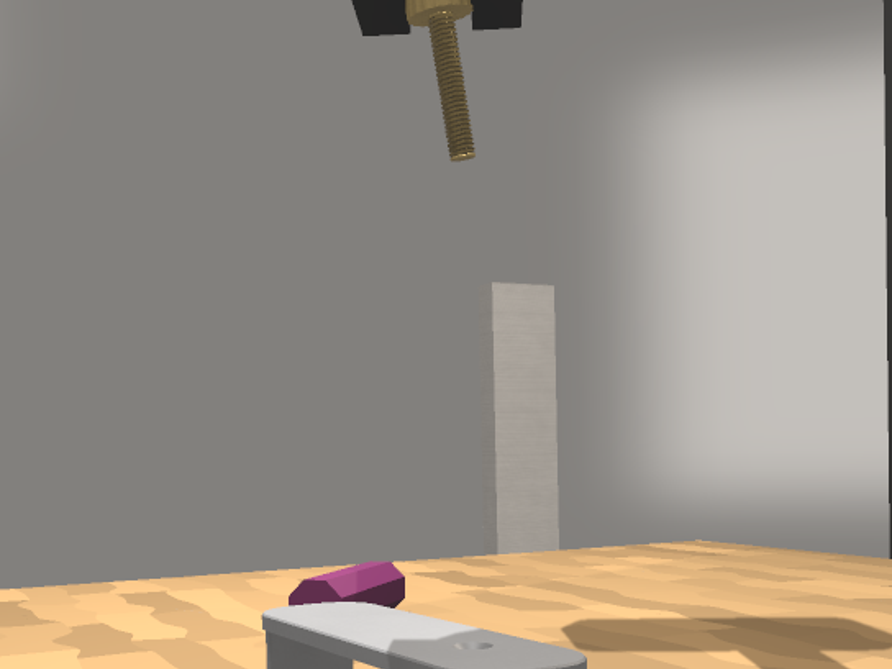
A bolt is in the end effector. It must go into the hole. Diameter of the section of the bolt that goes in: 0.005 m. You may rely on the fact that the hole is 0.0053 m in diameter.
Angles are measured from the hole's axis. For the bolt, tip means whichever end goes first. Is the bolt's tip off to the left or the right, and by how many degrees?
The right, 8°
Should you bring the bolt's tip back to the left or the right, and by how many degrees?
The left, 8°
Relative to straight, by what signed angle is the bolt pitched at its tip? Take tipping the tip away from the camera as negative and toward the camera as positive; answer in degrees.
-6°
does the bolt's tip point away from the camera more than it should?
yes
